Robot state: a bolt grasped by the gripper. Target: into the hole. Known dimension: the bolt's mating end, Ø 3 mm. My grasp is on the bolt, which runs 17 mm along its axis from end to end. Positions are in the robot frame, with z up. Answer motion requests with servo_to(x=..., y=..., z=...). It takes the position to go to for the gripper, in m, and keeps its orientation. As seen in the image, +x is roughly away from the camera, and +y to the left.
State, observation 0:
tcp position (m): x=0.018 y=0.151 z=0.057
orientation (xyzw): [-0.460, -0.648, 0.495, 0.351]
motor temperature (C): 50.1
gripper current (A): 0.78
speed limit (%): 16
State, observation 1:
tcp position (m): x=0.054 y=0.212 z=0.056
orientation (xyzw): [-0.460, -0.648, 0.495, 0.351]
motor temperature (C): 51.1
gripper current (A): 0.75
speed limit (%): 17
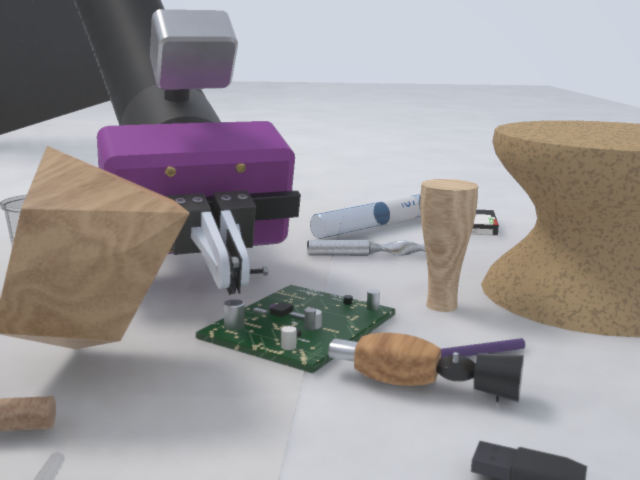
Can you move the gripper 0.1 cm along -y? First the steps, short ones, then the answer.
Now at x=0.054 y=0.212 z=0.056
Move by x=0.000 y=-0.001 z=0.000
x: 0.054 + 0.000 = 0.054
y: 0.212 - 0.001 = 0.211
z: 0.056 + 0.000 = 0.056
=> servo_to(x=0.054, y=0.211, z=0.056)
